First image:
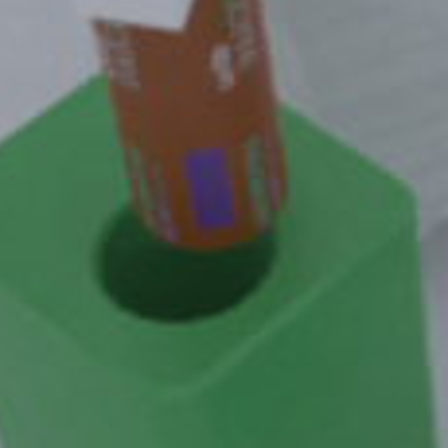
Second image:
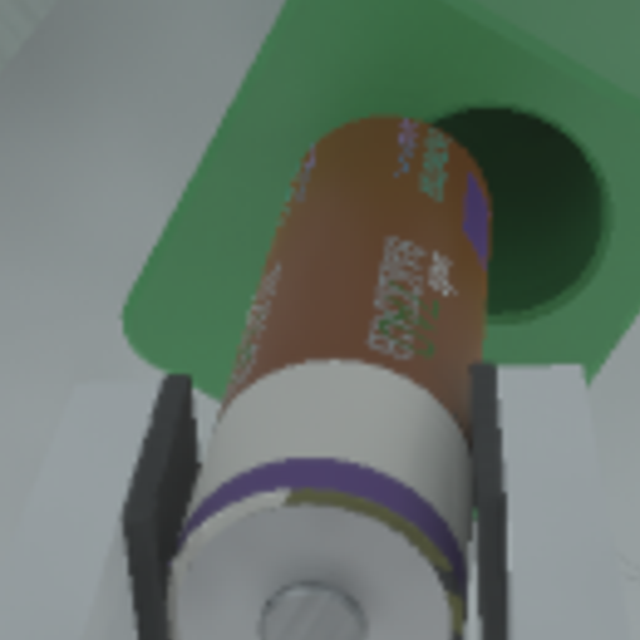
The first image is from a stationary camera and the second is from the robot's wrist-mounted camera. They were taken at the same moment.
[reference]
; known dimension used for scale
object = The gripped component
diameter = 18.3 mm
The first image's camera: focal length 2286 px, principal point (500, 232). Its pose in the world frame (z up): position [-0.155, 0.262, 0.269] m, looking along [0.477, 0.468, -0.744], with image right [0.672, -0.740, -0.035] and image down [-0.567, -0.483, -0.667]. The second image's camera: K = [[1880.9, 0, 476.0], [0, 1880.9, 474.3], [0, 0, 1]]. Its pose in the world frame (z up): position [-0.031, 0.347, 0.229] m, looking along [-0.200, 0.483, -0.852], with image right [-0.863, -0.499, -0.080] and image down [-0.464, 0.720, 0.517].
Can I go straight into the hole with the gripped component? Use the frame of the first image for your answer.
No. Swing the gripped component's rear end 3.1 degrees further from the camera, pivoting on its tip. Move the gripped component 4.4 mm to the left and 8.0 mm nearer to the camera. Then guide it straight in.
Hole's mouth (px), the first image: (184, 251)
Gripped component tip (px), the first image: (211, 190)
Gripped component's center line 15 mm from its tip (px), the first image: (195, 105)
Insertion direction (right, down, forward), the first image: [0.03, 0.67, 0.74]
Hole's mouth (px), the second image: (491, 217)
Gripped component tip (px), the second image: (389, 211)
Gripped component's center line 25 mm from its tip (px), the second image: (367, 332)
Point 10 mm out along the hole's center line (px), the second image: (483, 264)
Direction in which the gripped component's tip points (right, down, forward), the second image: [0.03, -0.50, 0.87]
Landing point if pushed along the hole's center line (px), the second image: (390, 208)
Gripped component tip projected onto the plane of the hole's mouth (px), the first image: (212, 194)
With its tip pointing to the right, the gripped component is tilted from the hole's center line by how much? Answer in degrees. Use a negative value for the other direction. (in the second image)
-2.5
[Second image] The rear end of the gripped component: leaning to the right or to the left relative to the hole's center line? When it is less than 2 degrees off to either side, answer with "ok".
Right
